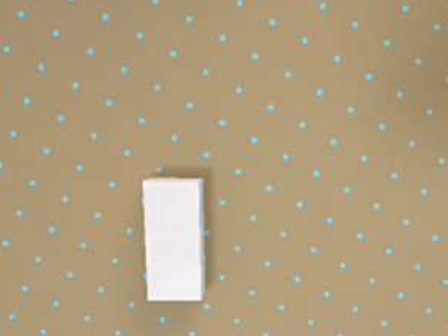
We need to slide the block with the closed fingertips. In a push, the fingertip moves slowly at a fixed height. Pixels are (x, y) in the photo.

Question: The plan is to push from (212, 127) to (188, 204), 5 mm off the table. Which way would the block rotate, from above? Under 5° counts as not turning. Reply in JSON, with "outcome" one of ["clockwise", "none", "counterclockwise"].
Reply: {"outcome": "none"}
